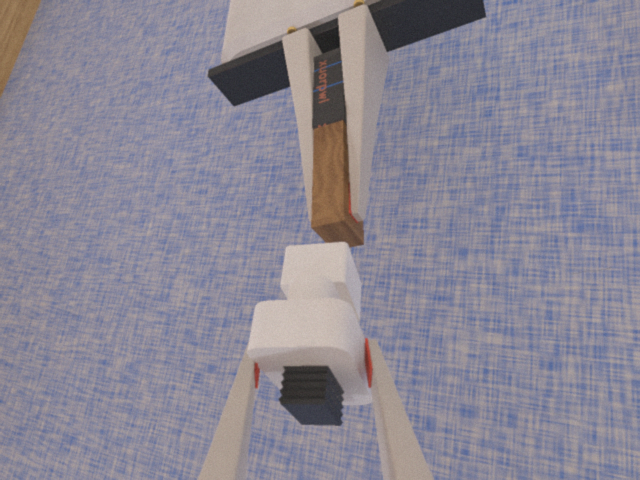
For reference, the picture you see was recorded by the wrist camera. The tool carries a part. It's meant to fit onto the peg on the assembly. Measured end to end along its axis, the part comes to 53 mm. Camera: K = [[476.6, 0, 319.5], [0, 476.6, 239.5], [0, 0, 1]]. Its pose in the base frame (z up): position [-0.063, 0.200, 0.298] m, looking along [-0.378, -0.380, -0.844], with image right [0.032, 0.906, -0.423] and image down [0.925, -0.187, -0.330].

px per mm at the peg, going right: 2.6
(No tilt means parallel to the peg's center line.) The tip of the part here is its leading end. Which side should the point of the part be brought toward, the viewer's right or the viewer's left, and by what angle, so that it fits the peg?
The viewer's left, 4°
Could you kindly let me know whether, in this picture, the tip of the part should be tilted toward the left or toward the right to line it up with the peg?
The tip should be tilted toward the left.
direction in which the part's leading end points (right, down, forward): [0.08, -0.82, 0.57]
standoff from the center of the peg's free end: 13.1 mm
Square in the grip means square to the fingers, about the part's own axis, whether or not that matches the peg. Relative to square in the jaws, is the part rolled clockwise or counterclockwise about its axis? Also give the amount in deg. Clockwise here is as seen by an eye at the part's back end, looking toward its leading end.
counterclockwise, 15°
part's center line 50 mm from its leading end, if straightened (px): [323, 409]
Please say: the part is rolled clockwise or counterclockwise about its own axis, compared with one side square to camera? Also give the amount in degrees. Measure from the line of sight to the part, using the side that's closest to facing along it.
counterclockwise, 16°
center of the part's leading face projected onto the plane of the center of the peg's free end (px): [325, 234]
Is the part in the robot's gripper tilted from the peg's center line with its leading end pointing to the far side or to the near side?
far side
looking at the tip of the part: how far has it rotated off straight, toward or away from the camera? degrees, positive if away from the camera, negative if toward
+7°
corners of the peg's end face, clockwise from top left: [311, 227], [343, 220], [364, 244], [333, 250]
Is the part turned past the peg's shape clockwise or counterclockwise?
clockwise
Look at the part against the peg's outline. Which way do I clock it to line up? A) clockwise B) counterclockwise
B
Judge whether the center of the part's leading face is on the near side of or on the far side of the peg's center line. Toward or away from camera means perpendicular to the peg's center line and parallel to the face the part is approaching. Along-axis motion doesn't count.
near side
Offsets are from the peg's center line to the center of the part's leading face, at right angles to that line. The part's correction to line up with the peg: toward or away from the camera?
Away
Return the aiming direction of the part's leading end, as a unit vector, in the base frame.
[-0.97, 0.01, -0.25]
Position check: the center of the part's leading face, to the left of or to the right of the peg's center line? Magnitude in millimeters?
left, 4.8 mm
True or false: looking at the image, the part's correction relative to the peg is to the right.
True
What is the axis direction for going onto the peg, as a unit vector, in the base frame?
[-0.99, 0.00, -0.12]
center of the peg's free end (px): [338, 236]
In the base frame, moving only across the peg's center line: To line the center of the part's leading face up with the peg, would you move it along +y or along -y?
+y
